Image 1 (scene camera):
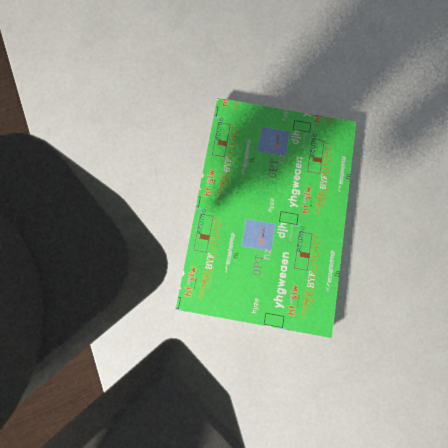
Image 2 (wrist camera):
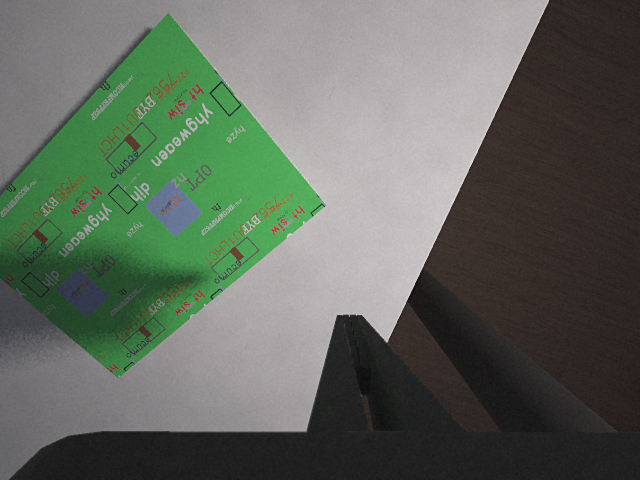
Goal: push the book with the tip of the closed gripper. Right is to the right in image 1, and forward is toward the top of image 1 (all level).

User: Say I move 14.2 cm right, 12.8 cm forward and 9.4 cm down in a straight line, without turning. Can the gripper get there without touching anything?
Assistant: No
